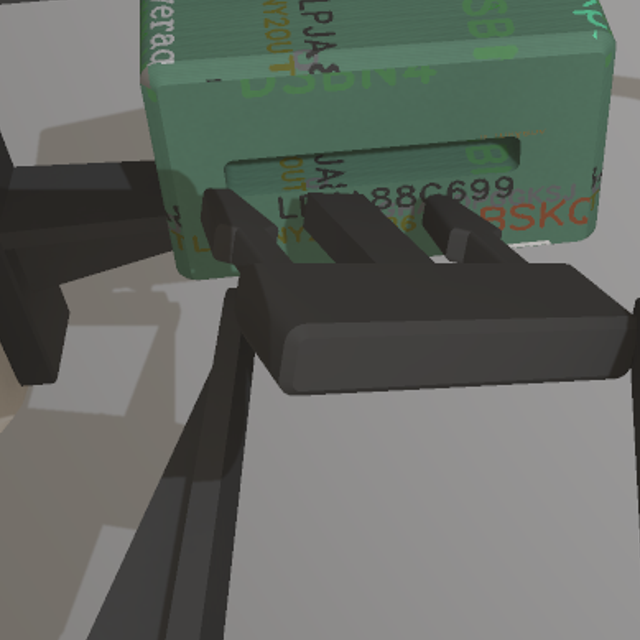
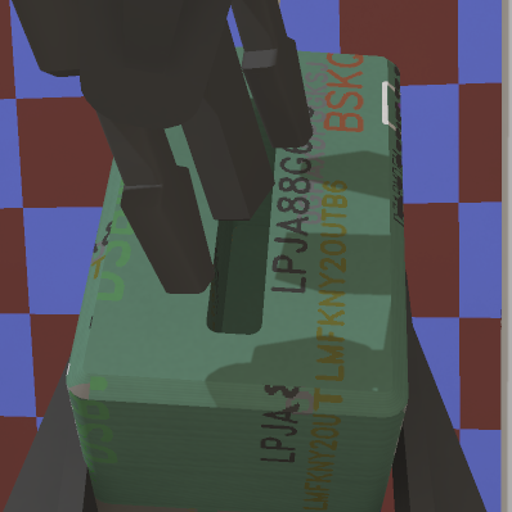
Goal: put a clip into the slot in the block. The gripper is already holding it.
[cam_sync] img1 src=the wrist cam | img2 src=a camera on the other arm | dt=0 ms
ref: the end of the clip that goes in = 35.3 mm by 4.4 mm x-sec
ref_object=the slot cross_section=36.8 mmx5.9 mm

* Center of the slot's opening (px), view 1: [375, 166]
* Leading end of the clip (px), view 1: [331, 208]
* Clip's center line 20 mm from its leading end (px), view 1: [396, 275]
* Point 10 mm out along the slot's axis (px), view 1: [385, 220]
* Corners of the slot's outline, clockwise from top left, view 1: [222, 161], [521, 135], [519, 171], [228, 197]
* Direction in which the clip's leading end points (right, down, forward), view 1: [-0.48, -0.41, 0.78]
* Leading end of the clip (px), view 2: [246, 205]
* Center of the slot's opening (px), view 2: [245, 204]
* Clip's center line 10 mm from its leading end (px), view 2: [219, 122]
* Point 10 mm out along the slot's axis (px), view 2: [246, 142]
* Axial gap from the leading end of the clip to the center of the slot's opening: 6.6 mm
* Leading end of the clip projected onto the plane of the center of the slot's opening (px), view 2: [245, 245]
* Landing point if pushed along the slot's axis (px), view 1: [326, 173]

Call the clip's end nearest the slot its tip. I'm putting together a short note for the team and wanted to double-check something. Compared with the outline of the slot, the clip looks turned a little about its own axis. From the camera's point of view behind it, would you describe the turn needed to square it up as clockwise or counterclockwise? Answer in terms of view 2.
Counterclockwise

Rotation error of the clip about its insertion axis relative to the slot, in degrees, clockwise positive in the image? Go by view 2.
+17

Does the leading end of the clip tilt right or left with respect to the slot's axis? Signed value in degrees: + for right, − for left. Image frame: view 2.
+16

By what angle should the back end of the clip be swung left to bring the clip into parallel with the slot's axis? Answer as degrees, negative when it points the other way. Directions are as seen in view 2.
-16

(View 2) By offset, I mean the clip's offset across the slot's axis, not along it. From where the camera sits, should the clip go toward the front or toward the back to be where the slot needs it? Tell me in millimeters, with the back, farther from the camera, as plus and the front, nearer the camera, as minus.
+6.1 mm

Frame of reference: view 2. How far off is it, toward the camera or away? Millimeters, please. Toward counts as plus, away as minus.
+6.1 mm

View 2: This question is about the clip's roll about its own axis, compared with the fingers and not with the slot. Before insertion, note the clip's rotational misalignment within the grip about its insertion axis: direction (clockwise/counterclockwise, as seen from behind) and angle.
Clockwise, 10°

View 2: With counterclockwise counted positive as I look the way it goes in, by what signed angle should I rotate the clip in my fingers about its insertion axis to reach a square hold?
10°

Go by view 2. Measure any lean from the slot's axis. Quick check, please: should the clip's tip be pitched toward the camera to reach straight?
No

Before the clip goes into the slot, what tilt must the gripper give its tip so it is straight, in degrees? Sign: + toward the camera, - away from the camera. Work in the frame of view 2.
-18°
